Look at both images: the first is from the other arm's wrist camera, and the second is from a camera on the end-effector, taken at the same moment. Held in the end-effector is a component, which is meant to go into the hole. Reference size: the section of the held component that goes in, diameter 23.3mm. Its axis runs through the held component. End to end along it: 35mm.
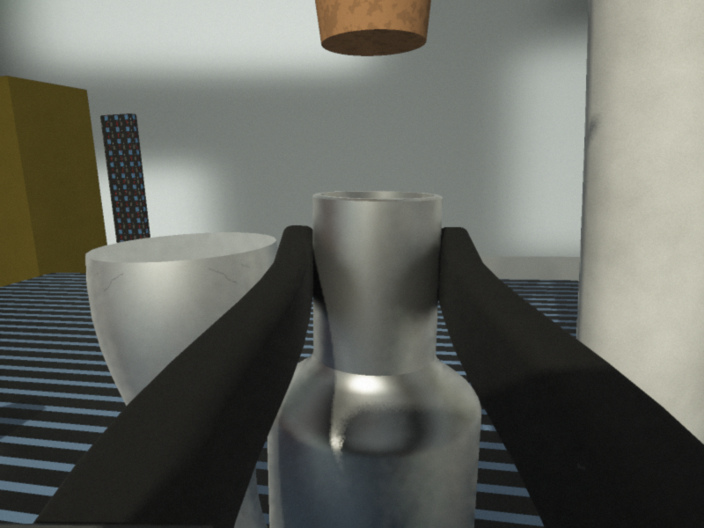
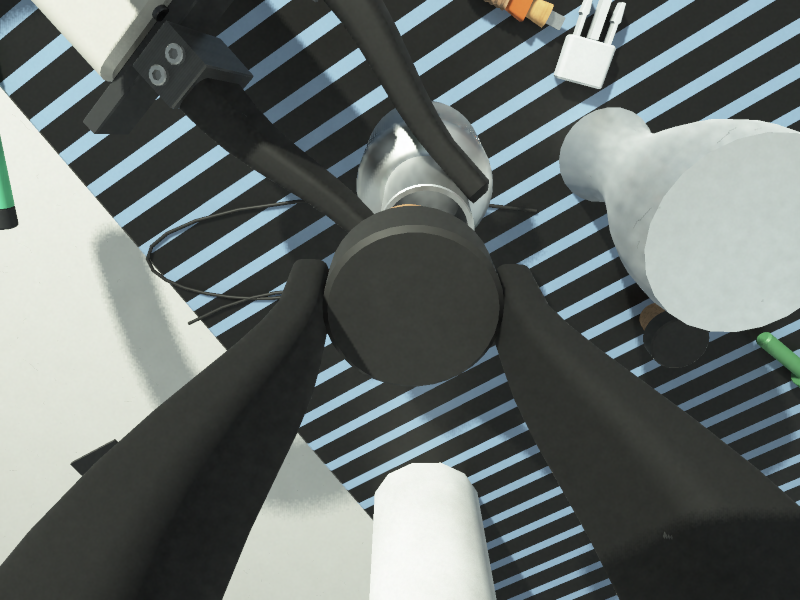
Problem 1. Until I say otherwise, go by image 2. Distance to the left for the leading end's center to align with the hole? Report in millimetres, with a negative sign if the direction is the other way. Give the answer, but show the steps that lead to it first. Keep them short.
Leading end at [408, 244], hole at [426, 231]
Gap along the axis ≈ 27.9 mm
Pushed straight in, it lands at [409, 207]
Its miss has a component of 16.2 px to the left
Scale that way ≈ 3.6 px/mm
Offset = 16.2 / 3.6 = 4.5 mm
=> -4.5
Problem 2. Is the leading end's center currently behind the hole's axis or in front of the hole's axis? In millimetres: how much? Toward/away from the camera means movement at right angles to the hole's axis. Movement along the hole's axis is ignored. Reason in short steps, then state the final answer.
Image 2: leading end at [408, 244], hole at [426, 231]
Image 1: leading end at [373, 44], hole at [377, 194]
Let g be the gap along the axis, d the offset away from image 2's camera, and s the offset to the right in image 2
s ≈ -4.5 mm
In image 2 it looks 2.7 mm out along the axis: 0.34 g + 0.94 d + 0.04 s = 2.7
In image 1 it looks 27.4 mm out along the axis: 1.0 g + 0.05 d + 0.04 s = 27.4
Solving: g = 27.9 mm, d = -7.0 mm
=> in front, 7.0 mm
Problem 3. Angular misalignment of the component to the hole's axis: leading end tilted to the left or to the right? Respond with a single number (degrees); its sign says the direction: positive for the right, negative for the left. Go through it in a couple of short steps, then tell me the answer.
Leading end at [408, 244]
30 mm back along its center line: [412, 302]
If it were straight, that would be at [406, 302]
The difference has a component of 6.6 px to the right
At about 5.4 px/mm, that's 6.6 / 5.4 = 1.2 mm
Its tail end leans asin(1.2 / 30) = 2° that way, so its leading end points to the left
=> -2
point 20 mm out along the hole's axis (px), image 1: [379, 95]
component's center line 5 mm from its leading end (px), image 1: [373, 14]
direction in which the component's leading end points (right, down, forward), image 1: [0.02, 0.99, 0.17]
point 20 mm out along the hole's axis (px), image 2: [427, 259]
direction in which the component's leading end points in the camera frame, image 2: [-0.01, -0.44, 0.90]
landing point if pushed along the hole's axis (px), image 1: [371, 197]
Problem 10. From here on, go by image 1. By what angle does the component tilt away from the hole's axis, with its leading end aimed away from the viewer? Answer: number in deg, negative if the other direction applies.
-1
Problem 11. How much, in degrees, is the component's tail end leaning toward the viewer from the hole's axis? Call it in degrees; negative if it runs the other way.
-1
